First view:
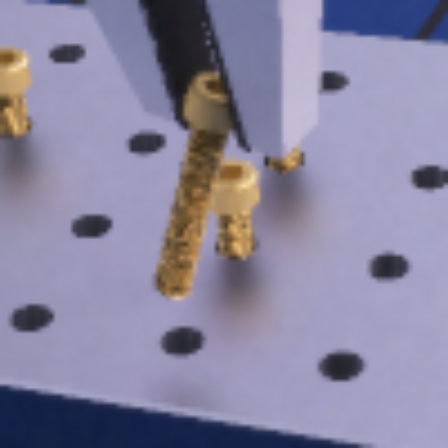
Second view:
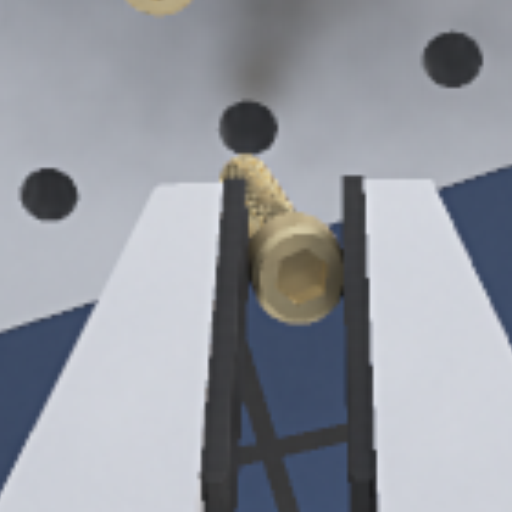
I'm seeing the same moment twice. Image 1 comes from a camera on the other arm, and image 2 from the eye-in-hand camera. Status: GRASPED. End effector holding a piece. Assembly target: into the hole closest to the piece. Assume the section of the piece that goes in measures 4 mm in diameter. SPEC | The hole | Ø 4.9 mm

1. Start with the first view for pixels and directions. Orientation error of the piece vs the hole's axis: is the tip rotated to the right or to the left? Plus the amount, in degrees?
left, 17°
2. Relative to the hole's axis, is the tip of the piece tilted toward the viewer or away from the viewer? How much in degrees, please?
toward, 1°
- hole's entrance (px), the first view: (182, 341)
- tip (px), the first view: (171, 288)
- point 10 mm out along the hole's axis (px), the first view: (173, 265)
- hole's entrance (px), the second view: (248, 128)
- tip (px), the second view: (244, 179)
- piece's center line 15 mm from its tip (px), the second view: (276, 233)
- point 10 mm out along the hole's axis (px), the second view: (241, 186)
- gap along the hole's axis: 8 mm
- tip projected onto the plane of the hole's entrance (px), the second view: (248, 136)
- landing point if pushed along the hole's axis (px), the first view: (178, 345)
